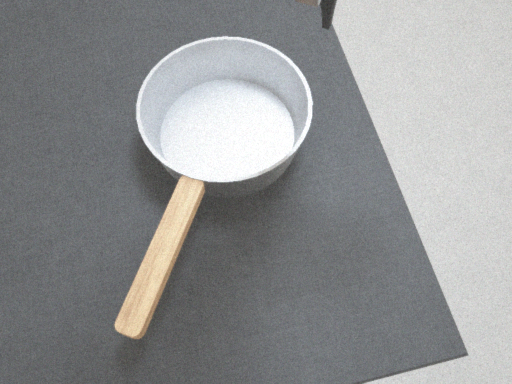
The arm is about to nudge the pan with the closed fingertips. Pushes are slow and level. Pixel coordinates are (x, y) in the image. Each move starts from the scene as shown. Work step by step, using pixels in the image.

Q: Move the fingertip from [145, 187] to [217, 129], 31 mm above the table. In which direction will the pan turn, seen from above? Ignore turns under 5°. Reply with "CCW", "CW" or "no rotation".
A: Center of mass: [223, 131]
The line of the push goes through the center of mass.
That leaves almost no lever to turn it.
Answer: no rotation

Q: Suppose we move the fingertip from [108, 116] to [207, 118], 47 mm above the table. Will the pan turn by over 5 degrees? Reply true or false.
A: Center of mass: [223, 131]
Looking along the push, its line passes 3 mm right of the center of mass.
That leaves almost no lever to turn it.
Answer: false
